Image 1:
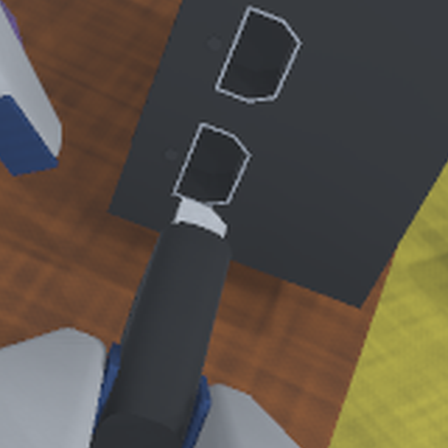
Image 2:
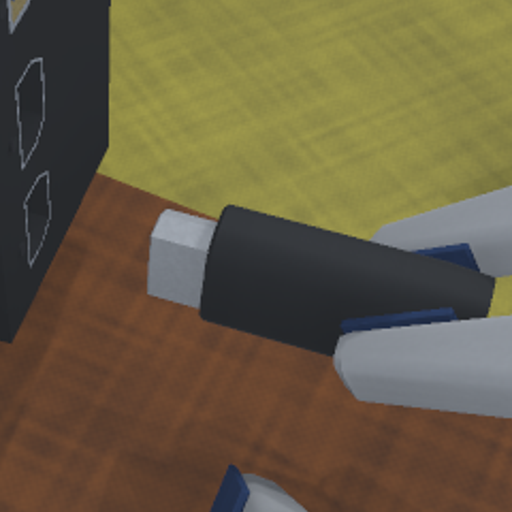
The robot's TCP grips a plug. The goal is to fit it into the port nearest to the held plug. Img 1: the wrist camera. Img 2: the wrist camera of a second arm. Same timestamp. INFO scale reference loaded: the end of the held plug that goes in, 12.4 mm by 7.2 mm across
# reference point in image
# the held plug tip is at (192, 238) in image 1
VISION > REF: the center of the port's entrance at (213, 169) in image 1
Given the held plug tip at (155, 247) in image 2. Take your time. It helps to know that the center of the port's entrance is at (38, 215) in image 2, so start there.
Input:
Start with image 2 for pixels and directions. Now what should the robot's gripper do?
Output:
It's lined up and straight, so slide it straight in.
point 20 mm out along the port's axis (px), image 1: (190, 247)
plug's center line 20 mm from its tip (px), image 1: (166, 329)
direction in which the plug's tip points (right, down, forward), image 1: [0.20, -0.68, 0.71]
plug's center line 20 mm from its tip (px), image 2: (293, 285)
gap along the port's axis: 18 mm
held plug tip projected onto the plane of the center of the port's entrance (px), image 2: (38, 215)
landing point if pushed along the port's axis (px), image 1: (213, 169)
